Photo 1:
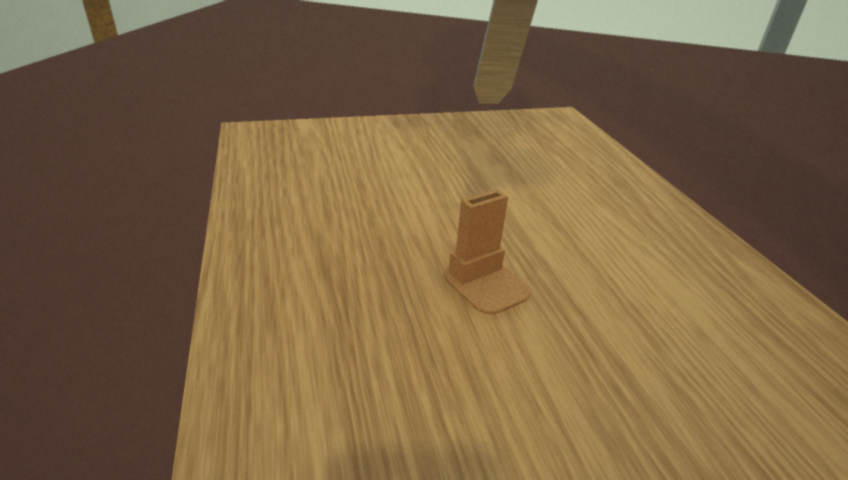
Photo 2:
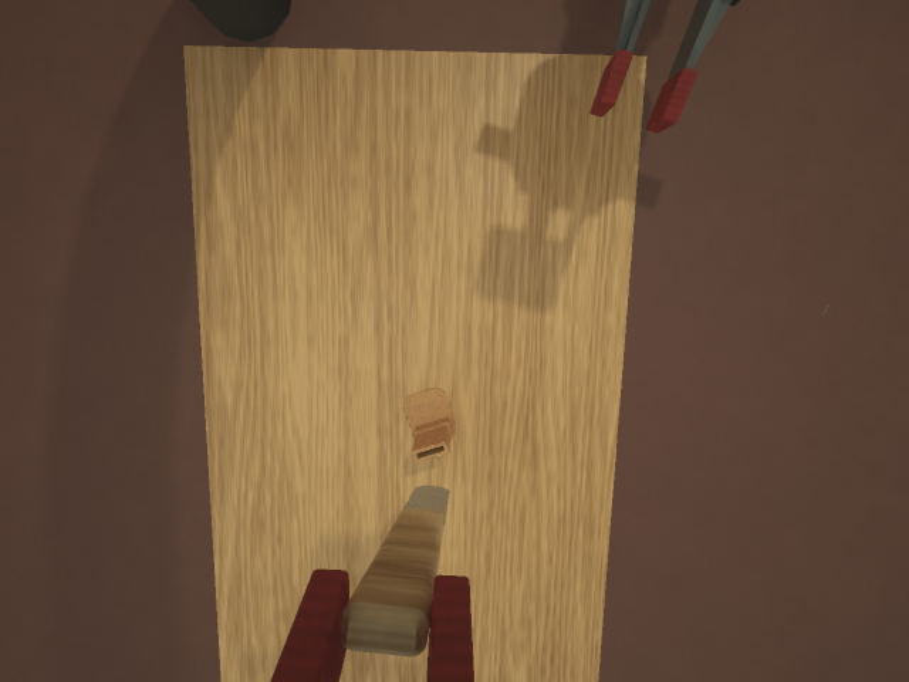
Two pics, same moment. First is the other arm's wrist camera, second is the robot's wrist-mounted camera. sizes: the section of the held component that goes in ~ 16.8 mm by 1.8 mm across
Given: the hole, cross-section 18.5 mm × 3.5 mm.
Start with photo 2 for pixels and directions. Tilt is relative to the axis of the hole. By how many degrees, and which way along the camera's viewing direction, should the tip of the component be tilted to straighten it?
15° toward the camera
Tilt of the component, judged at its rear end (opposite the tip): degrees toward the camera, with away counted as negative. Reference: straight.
15°
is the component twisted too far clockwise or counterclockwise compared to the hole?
clockwise
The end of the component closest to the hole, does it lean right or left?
It leans right.
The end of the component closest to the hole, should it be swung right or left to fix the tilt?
It should be swung left.
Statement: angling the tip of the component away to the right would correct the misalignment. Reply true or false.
false
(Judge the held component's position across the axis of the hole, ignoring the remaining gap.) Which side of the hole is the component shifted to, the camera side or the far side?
The camera side, 2.8 mm.
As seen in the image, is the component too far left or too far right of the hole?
Too far right
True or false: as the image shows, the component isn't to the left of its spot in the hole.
True
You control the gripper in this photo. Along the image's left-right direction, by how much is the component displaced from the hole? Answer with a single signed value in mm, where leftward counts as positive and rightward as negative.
-5.1 mm
